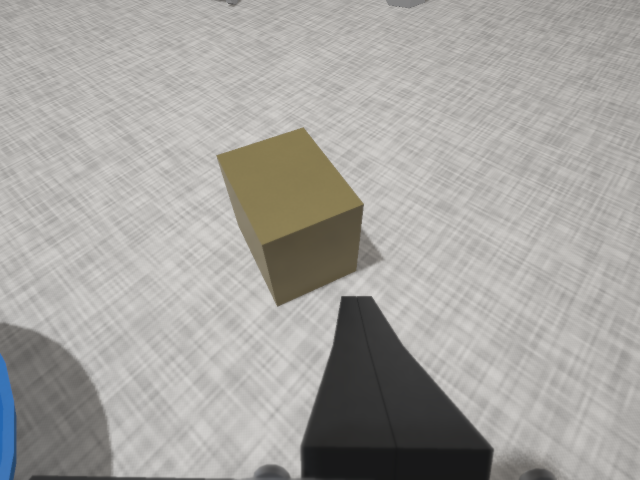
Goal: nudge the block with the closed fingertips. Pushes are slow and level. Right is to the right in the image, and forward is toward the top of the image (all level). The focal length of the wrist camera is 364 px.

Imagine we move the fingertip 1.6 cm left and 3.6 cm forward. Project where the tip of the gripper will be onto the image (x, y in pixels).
(311, 231)

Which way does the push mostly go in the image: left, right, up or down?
up

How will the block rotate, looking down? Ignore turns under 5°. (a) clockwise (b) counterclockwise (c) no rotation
c

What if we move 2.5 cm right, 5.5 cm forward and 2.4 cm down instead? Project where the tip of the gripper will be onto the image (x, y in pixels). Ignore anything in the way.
(396, 230)
